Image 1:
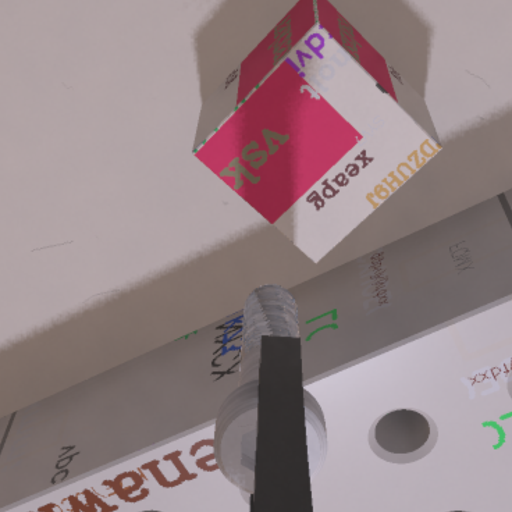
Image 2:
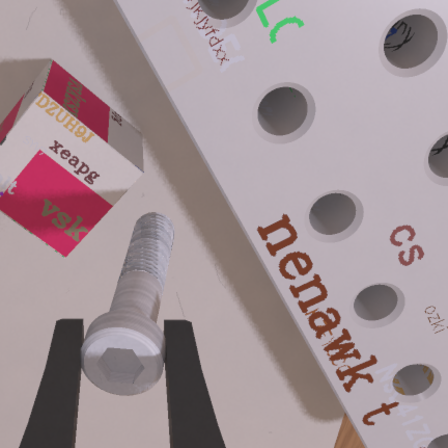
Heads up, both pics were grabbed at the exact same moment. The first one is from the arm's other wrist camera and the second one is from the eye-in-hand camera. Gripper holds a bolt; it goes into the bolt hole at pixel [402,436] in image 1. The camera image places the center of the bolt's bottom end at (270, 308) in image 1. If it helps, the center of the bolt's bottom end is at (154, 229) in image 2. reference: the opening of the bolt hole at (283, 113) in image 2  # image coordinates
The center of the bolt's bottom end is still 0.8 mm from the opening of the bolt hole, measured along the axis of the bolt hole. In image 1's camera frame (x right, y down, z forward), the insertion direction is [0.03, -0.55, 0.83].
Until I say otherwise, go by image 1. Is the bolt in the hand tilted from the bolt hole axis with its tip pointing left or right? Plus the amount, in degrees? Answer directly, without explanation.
1 degree left
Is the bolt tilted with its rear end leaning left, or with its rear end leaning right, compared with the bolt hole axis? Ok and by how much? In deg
1 degree right
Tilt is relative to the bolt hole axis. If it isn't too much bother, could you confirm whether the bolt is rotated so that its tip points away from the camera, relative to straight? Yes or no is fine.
Yes
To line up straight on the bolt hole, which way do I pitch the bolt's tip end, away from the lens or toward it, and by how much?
Toward the lens, 8°
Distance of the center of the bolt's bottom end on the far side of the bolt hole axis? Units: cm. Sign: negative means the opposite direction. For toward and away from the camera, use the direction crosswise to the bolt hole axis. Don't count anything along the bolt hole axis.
-3.2
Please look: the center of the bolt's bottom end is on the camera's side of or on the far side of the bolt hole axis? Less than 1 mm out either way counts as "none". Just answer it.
Camera's side
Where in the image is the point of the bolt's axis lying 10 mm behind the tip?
(270, 329)
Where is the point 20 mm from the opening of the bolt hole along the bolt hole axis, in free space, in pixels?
(413, 501)
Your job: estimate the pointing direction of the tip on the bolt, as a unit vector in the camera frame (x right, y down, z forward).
[0.02, -0.42, 0.91]
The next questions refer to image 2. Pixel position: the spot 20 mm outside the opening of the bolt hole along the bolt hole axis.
(300, 147)
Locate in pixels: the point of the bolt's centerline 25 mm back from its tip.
(141, 283)
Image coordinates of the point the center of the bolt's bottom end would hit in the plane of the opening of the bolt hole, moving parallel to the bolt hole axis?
(154, 228)
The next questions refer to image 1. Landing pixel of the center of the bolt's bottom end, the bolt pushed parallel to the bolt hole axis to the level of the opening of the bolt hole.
(270, 306)
